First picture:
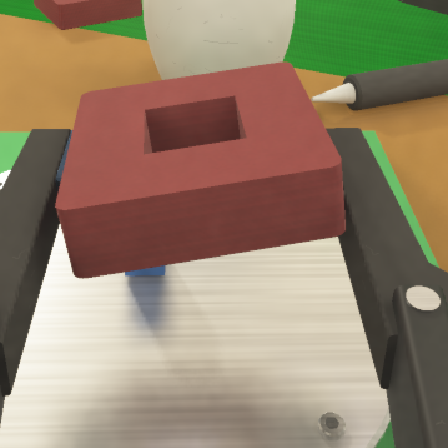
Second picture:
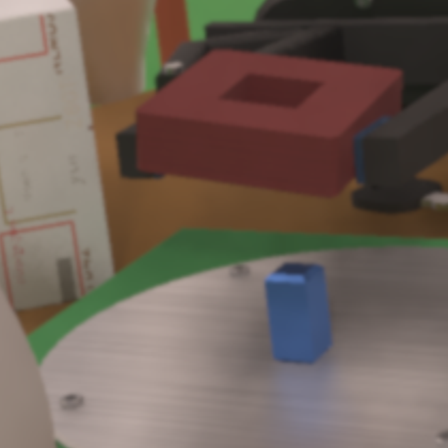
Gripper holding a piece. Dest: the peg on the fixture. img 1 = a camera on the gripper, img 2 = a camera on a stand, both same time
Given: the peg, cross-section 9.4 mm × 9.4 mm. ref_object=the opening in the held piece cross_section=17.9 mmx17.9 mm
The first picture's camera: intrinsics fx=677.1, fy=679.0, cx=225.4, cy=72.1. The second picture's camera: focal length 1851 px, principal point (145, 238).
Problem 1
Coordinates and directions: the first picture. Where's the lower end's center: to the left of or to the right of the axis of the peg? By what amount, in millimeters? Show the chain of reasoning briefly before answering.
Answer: Lower end at (202, 184), peg at (143, 198)
Gap along the axis ≈ 19.0 mm
Pushed straight on, it lands at (201, 263)
Its miss has a component of 56.6 px right
Scale that way ≈ 4.61 px/mm
Offset = 56.6 / 4.61 = 12.3 mm
Answer: 12.3 mm right
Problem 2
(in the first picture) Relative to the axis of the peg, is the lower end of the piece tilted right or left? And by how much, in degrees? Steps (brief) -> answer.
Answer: Lower end at (202, 184)
10 mm back along its center line: (194, 138)
If it were straight, that would be at (202, 139)
The difference has a component of 7.3 px left
At about 5.39 px/mm, that's 7.3 / 5.39 = 1.4 mm
Its tail end leans asin(1.4 / 10) = 8° that way, so its lower end points right
Answer: 8° right
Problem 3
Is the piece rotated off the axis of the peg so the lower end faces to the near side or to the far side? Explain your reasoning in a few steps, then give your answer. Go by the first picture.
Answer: Lower end at (202, 184)
10 mm back along its center line: (194, 138)
If it were straight, that would be at (202, 139)
The difference has a component of 1.3 px to the far side
At about 2.76 px/mm, that's 1.3 / 2.76 = 0.5 mm
Its tail end leans asin(0.5 / 10) = 3° that way, so its lower end points to the near side
Answer: Near side
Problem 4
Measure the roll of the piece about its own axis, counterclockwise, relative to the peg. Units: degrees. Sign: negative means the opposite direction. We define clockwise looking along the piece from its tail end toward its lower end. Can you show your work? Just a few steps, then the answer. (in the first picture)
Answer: Across its lower end, its midline runs from (84, 203) to (317, 166)
Matched to the peg, that would run from (85, 199) to (319, 170)
So it's rolled about 4° counterclockwise
Answer: 4
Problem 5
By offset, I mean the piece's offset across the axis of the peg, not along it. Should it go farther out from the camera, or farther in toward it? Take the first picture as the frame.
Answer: Farther out from the camera, 23.1 mm.
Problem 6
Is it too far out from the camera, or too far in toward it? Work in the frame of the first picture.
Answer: Too far in toward the camera, 23.1 mm.
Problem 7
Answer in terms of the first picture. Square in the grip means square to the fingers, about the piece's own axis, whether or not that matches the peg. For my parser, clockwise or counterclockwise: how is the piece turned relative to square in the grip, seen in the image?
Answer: counterclockwise
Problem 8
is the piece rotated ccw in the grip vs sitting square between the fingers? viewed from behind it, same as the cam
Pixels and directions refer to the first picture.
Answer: yes
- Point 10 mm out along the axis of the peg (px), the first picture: (142, 161)
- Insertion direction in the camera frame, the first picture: [-0.02, 0.91, 0.42]
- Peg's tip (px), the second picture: (293, 268)
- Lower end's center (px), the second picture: (271, 148)
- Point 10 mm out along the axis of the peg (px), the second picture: (288, 223)
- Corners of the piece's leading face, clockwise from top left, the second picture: (133, 170), (216, 103), (403, 127), (335, 199)
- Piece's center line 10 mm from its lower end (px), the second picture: (271, 104)
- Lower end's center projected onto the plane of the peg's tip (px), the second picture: (281, 230)
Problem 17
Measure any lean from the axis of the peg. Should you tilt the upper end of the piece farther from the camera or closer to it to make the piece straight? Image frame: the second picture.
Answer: farther
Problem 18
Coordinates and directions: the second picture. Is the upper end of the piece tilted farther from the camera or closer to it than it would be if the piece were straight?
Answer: closer
